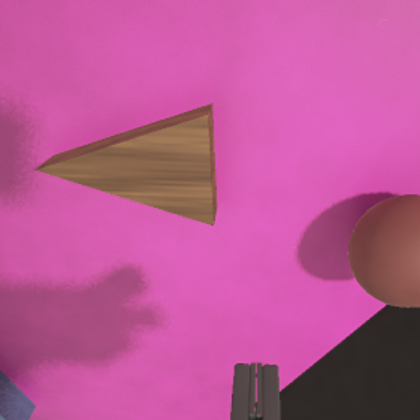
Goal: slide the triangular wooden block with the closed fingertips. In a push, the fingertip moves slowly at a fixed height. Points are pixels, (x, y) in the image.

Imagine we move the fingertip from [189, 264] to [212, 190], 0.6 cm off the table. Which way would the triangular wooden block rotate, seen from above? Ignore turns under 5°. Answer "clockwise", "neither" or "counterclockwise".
counterclockwise
